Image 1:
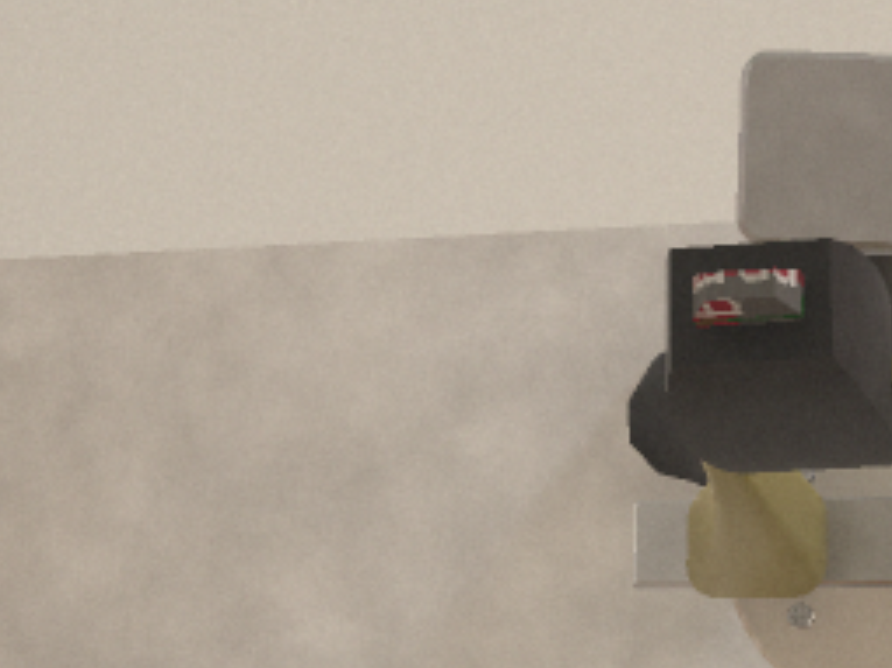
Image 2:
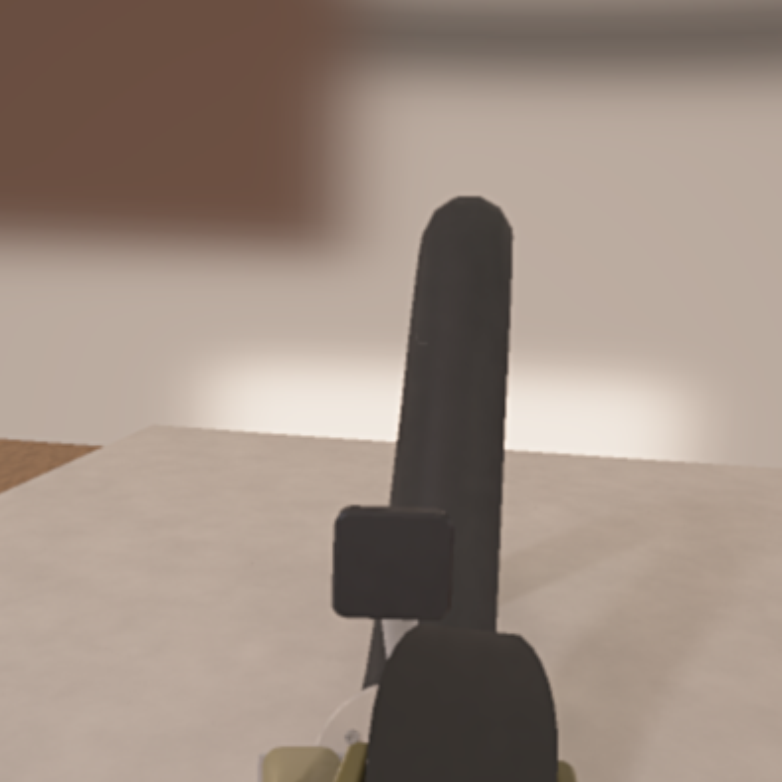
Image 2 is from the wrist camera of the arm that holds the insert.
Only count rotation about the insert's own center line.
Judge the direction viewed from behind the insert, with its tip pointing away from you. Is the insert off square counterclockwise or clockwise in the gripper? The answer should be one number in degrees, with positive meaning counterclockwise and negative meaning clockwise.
-2
